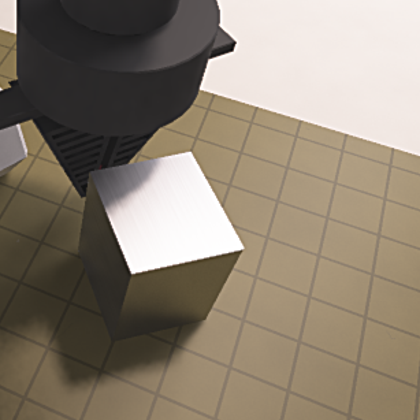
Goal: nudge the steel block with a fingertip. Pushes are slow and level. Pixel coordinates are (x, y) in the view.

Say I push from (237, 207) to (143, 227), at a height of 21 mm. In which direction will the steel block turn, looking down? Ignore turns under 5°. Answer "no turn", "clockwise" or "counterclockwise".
counterclockwise
